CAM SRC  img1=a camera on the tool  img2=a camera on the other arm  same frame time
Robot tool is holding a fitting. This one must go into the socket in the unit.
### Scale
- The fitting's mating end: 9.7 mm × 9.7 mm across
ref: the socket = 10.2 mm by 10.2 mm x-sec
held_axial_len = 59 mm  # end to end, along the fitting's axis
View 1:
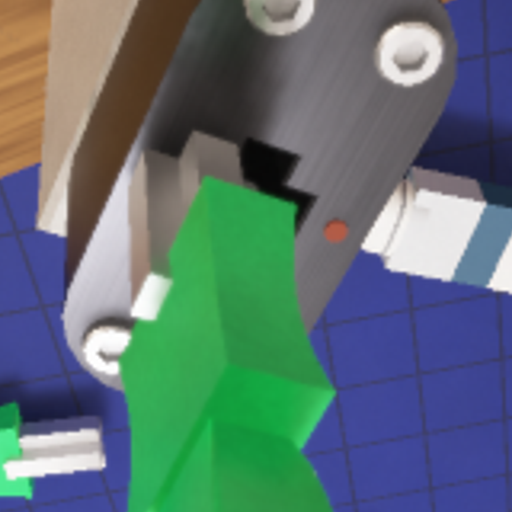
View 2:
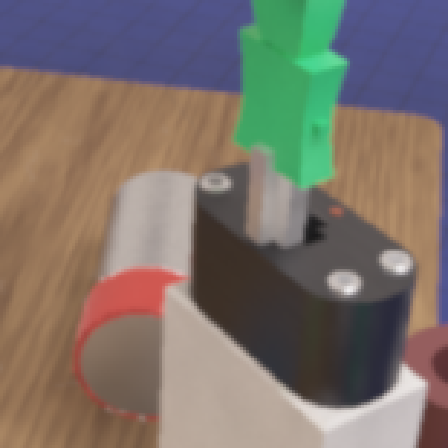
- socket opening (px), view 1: [247, 199]
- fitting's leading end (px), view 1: [192, 183]
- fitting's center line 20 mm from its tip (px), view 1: [207, 339]
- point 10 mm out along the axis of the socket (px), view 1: [258, 271]
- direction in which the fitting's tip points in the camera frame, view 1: [-0.10, -0.64, 0.76]
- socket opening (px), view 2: [298, 226]
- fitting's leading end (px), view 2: [275, 231]
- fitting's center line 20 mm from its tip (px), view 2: [285, 125]
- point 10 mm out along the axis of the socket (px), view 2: [303, 174]
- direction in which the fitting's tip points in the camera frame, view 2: [-0.04, 0.81, 0.58]
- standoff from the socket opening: 0.5 mm
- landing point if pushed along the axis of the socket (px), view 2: [275, 234]
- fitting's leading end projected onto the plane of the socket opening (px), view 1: [191, 180]

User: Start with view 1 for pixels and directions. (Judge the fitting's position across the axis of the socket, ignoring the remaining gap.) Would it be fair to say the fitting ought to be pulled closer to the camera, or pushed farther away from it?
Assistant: pushed

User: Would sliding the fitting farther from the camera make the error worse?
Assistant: No

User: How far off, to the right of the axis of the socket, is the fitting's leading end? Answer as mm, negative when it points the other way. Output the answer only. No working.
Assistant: -4.3
